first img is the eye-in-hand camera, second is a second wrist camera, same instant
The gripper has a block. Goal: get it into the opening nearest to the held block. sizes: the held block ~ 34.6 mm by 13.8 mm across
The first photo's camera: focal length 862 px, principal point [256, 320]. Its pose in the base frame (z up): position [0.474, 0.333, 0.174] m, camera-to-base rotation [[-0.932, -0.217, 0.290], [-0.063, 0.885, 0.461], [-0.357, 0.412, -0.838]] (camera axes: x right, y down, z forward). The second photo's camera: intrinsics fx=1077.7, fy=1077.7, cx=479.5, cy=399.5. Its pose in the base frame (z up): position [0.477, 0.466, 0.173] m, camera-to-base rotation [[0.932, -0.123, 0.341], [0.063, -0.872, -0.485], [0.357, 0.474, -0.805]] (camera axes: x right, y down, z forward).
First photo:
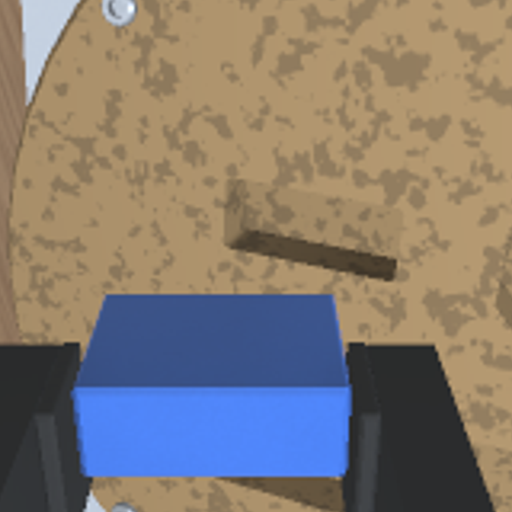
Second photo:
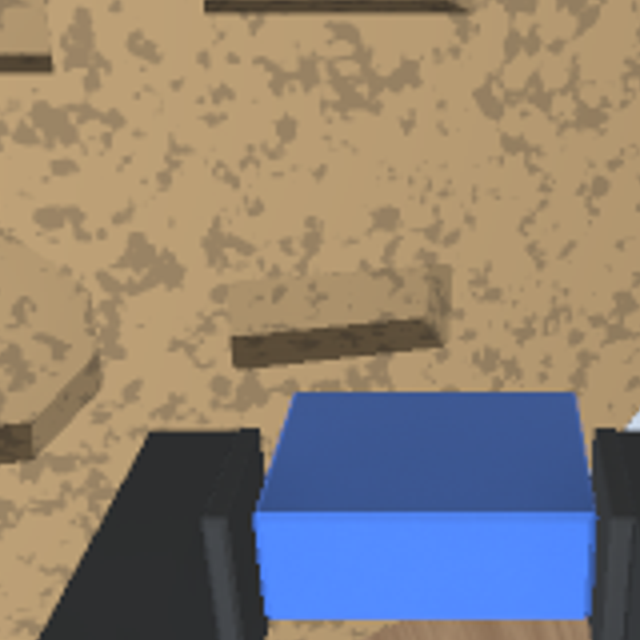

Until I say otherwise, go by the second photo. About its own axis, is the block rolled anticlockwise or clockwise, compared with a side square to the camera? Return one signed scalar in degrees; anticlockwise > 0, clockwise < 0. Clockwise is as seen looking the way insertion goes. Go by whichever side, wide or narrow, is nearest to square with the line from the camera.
5
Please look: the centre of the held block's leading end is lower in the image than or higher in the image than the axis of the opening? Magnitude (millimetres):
higher, 2.4 mm
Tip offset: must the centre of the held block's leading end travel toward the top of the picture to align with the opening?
no
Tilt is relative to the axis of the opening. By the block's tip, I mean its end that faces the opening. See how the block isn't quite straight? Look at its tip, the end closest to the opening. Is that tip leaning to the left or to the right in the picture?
Right
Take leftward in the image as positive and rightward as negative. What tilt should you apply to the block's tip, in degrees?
21°
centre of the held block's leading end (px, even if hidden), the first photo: [220, 331]
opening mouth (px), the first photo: [309, 229]
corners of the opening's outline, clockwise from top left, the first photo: [226, 176], [405, 209], [393, 282], [222, 247]
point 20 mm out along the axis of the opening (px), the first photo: [274, 266]
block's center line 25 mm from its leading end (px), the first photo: [213, 426]
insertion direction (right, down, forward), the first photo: [0.36, -0.41, 0.84]
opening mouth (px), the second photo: [344, 316]
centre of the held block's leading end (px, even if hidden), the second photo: [435, 437]
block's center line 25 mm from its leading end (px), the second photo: [427, 558]
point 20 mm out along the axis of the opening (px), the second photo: [380, 373]
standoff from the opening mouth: 42.4 mm
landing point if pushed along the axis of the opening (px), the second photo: [348, 301]
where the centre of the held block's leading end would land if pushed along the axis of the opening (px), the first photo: [305, 240]
